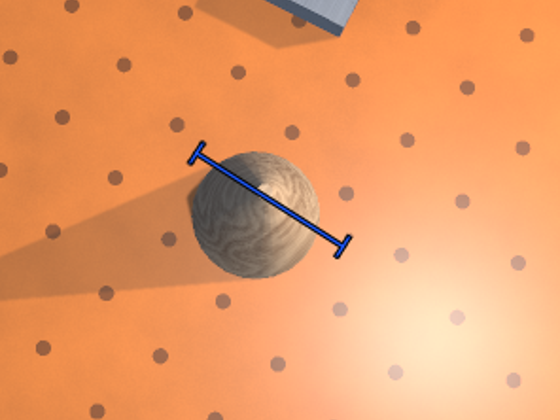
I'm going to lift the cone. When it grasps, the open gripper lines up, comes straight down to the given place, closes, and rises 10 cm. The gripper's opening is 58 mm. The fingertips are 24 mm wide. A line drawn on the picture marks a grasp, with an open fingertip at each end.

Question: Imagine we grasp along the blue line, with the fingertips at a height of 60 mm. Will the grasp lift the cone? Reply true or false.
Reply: true
